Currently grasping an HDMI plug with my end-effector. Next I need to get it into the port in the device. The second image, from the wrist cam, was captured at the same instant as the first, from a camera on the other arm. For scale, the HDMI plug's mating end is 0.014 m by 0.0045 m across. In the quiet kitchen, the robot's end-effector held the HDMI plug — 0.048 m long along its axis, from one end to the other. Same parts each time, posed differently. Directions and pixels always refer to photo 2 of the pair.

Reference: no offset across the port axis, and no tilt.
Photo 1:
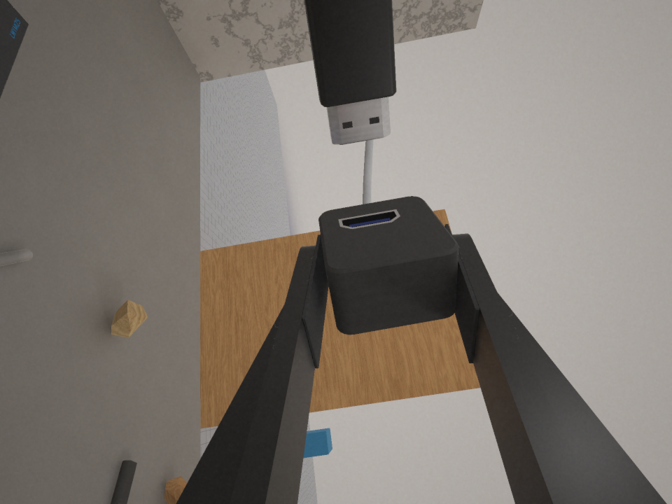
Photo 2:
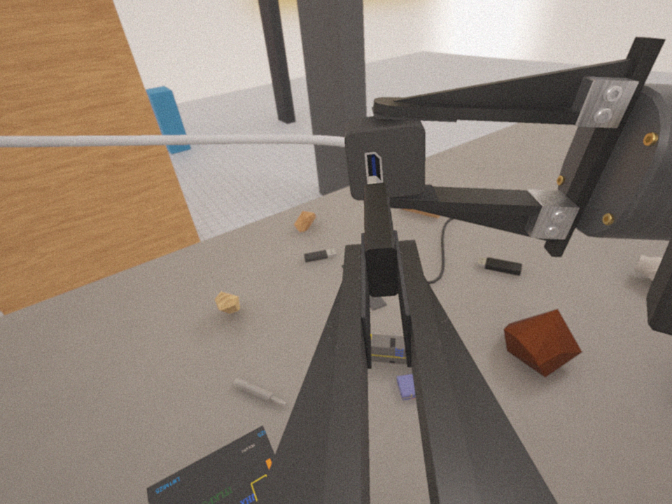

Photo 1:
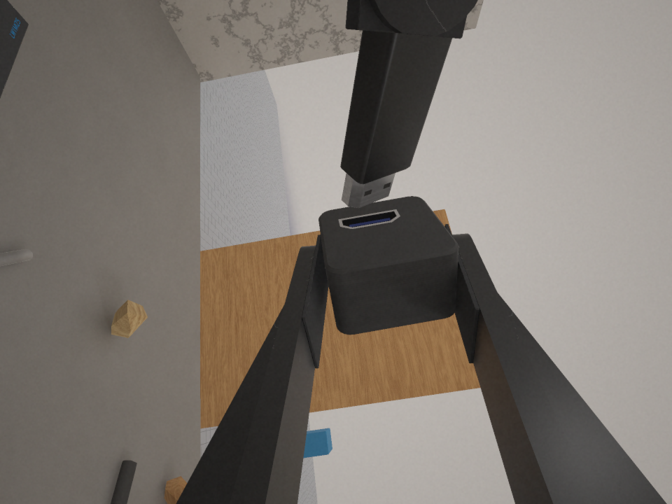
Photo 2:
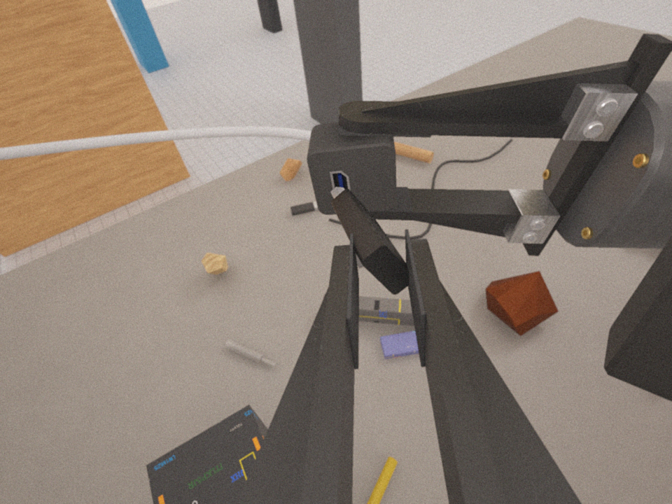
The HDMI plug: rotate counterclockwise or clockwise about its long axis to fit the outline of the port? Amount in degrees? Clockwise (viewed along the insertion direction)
clockwise, 30 degrees
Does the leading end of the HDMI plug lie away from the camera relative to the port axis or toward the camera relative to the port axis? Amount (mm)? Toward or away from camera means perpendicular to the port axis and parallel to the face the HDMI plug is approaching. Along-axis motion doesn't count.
toward, 0.3 mm
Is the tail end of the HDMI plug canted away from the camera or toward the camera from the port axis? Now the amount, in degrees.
toward, 16 degrees

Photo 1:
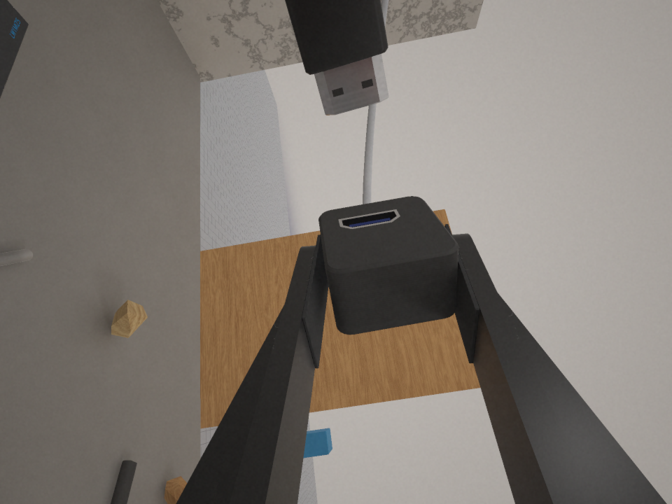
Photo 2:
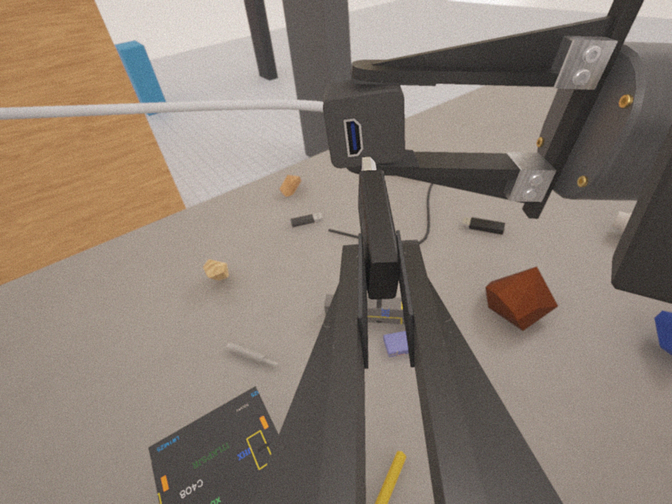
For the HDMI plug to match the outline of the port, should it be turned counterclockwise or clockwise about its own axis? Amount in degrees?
counterclockwise, 7 degrees
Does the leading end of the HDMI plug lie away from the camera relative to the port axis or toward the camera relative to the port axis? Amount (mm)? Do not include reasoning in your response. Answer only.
away, 0.7 mm
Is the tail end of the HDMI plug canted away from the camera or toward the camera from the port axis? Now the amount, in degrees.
away, 7 degrees

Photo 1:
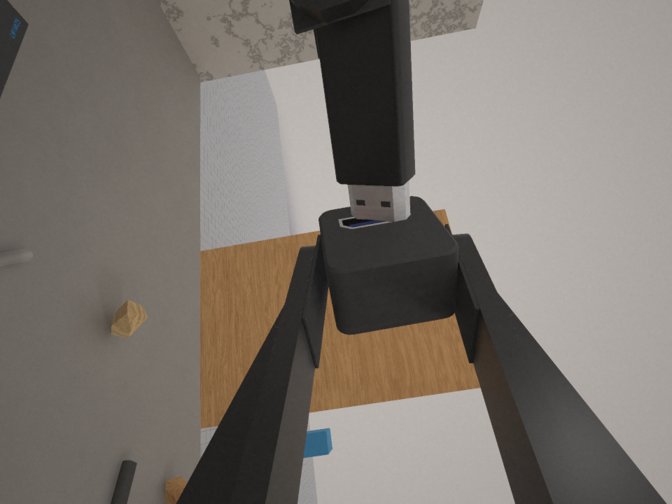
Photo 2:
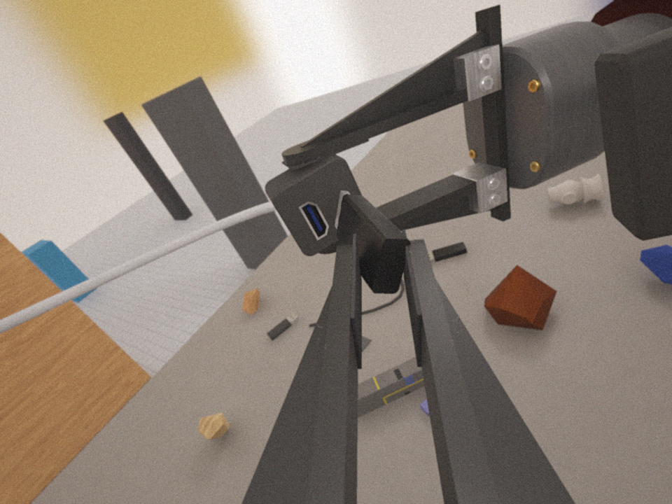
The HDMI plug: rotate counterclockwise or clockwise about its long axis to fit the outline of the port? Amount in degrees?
counterclockwise, 35 degrees
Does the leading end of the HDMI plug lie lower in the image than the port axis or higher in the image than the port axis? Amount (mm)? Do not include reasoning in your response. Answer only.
higher, 5.4 mm
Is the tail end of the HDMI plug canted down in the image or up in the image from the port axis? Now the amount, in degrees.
down, 1 degree

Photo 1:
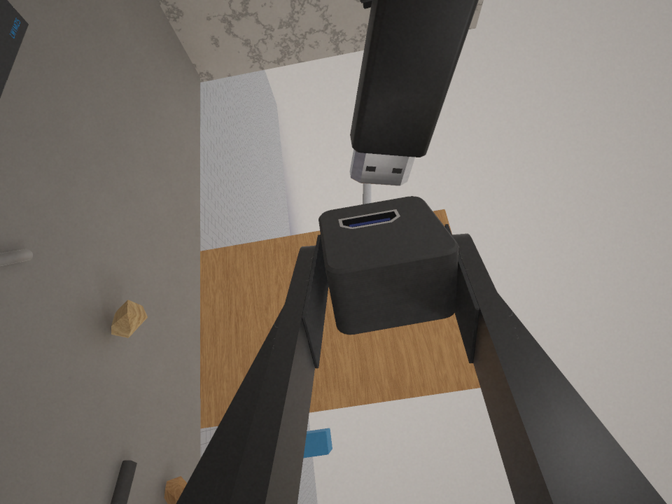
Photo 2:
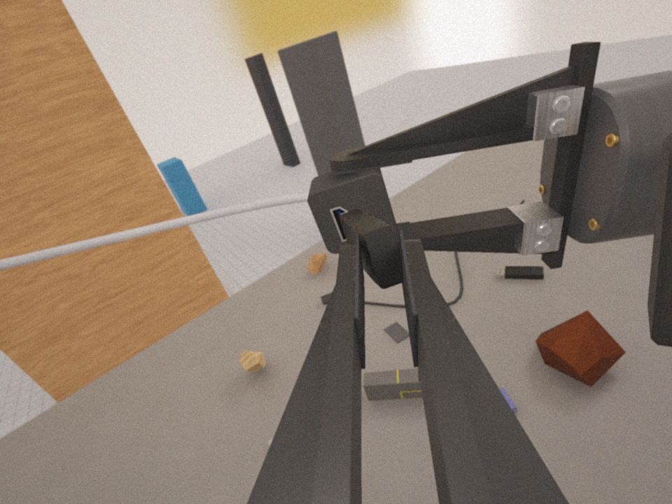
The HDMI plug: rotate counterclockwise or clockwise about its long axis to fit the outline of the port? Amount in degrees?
counterclockwise, 3 degrees
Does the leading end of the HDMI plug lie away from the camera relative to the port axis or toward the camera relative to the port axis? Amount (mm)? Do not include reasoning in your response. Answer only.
toward, 3.7 mm
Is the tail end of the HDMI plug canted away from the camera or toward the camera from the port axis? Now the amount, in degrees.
toward, 18 degrees

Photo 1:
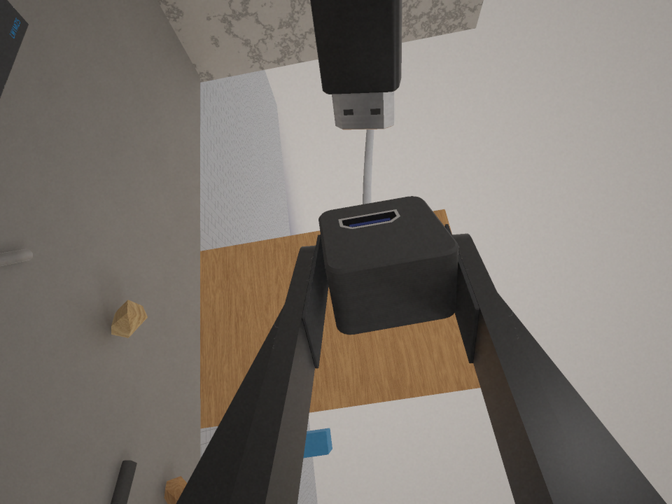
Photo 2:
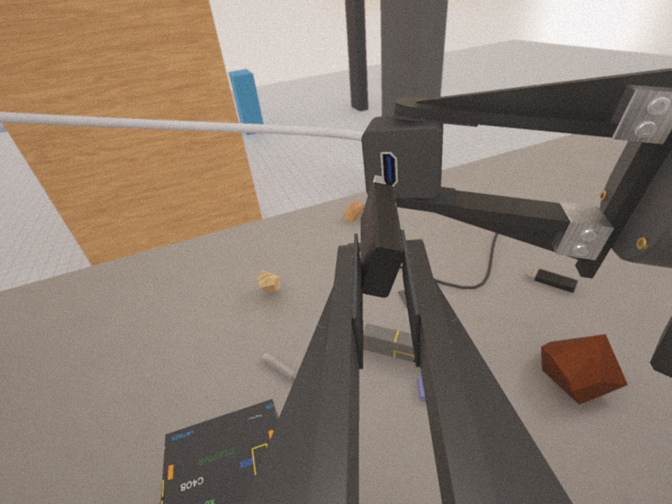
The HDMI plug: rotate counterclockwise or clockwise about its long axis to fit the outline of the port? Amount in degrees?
counterclockwise, 20 degrees
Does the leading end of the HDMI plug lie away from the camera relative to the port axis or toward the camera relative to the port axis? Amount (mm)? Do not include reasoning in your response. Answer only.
toward, 0.6 mm
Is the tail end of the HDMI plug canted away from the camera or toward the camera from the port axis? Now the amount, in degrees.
toward, 4 degrees
